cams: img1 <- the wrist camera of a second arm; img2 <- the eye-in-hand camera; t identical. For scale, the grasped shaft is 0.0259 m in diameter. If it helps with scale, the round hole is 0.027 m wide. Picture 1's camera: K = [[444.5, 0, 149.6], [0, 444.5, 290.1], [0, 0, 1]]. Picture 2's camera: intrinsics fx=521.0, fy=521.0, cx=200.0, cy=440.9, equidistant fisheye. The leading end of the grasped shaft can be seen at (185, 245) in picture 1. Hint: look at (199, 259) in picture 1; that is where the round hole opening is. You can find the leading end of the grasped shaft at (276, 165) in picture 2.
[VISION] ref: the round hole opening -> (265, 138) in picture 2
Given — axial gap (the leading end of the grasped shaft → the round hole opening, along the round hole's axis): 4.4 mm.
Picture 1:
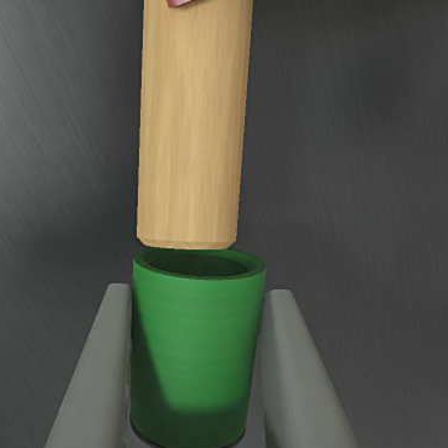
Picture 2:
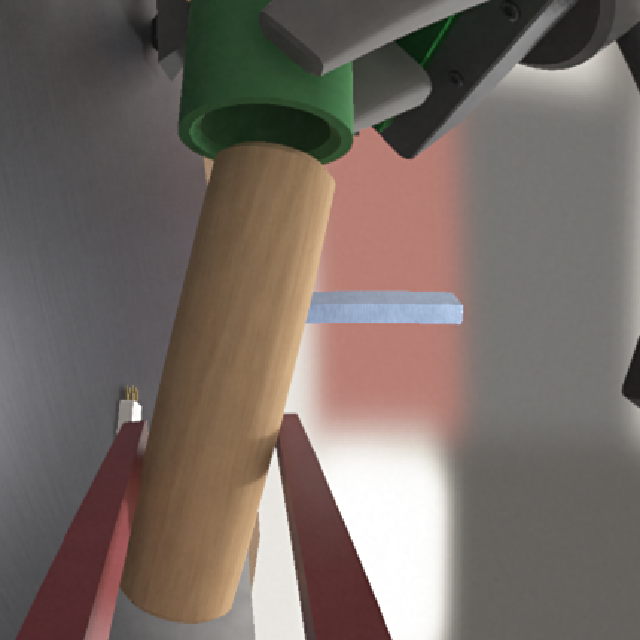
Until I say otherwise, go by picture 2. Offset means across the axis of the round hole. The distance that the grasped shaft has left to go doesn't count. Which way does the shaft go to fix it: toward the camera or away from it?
Toward the camera, 4.3 mm.
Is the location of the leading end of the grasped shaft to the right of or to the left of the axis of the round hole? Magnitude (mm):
Right, 2.6 mm
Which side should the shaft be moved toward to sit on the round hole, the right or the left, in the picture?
left
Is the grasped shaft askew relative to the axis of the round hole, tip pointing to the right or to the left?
Right
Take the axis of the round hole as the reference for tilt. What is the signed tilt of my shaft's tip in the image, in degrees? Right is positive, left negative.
9°
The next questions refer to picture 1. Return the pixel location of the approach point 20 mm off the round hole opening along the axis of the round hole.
(204, 184)
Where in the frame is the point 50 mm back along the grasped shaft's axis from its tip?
(196, 40)
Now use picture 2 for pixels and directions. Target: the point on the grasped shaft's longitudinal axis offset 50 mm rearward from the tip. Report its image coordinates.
(223, 392)
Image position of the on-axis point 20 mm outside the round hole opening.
(260, 227)
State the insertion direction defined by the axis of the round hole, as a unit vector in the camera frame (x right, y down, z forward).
[0.07, -0.99, -0.14]
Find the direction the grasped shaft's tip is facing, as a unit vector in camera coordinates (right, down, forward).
[0.23, -0.96, -0.15]
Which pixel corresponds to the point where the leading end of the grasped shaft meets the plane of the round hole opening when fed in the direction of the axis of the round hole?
(277, 147)
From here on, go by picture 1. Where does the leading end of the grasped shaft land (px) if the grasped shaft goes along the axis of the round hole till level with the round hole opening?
(184, 261)
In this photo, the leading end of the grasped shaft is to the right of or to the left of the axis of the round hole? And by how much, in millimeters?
Left, 3.9 mm
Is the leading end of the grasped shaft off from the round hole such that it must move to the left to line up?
No
